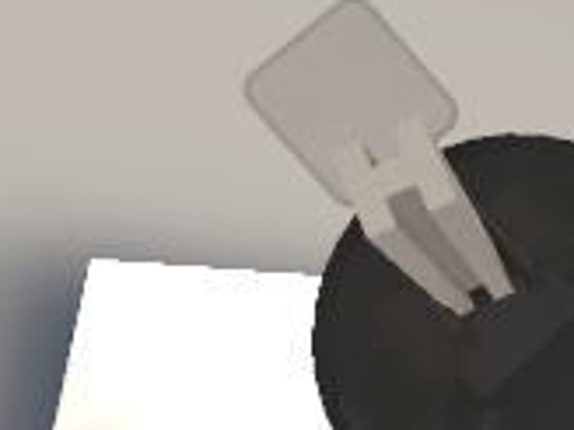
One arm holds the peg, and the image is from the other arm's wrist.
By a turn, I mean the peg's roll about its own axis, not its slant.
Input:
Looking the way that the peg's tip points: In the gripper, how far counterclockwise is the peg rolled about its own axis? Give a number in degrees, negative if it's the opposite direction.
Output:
19
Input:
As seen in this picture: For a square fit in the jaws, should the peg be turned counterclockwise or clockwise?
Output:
counterclockwise
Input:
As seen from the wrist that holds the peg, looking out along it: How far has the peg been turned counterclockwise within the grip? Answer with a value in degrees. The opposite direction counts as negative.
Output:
19
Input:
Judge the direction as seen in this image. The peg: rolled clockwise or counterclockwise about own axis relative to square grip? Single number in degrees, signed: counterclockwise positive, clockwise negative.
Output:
-19
